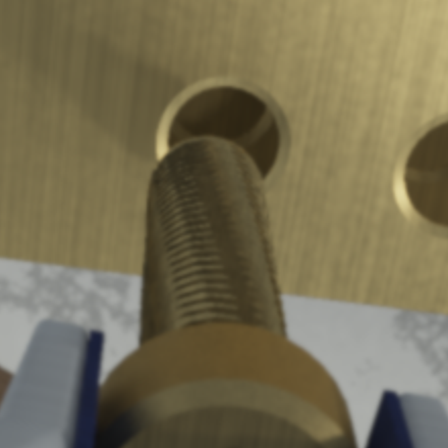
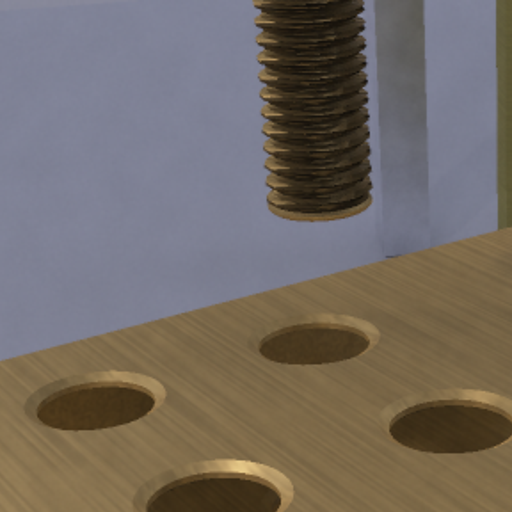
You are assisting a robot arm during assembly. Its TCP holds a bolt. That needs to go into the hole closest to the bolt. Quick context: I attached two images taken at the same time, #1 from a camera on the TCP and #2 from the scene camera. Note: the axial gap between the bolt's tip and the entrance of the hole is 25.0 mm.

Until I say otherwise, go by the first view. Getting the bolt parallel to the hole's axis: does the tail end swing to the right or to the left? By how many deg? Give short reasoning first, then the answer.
Tip at (205, 190)
50 mm back along its center line: (211, 306)
If it were straight, that would be at (211, 306)
The difference has a component of 0.0 px to the left
At about 7.16 px/mm, that's 0.0 / 7.16 = 0.0 mm
Its tail end leans asin(0.0 / 50) = 0° that way
Final answer: 0 deg
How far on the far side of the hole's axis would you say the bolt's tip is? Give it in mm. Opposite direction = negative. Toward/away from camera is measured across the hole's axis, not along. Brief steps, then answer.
The first view: tip at (205, 190), hole at (223, 144)
The second view: tip at (320, 205), hole at (313, 338)
Let g be the gap along the axis, d the offset away from the first view's camera, and s the offset to the right in the first view
s ≈ -3.8 mm
In the first view it looks 7.3 mm out along the axis: 0.29 g + 0.96 d + 0.02 s = 7.3
In the second view it looks 24.1 mm out along the axis: 0.92 g + 0.28 d - 0.25 s = 24.1
Solving: g = 25.1 mm, d = 0.1 mm
Final answer: 0.1
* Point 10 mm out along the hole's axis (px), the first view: (225, 160)
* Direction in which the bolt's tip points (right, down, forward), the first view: [0.00, -0.49, 0.87]
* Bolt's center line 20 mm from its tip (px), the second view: (314, 98)
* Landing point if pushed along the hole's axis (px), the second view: (327, 331)
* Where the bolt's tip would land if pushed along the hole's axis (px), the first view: (203, 147)
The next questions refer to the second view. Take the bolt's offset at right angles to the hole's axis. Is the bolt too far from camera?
Yes
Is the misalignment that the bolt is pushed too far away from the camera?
Yes
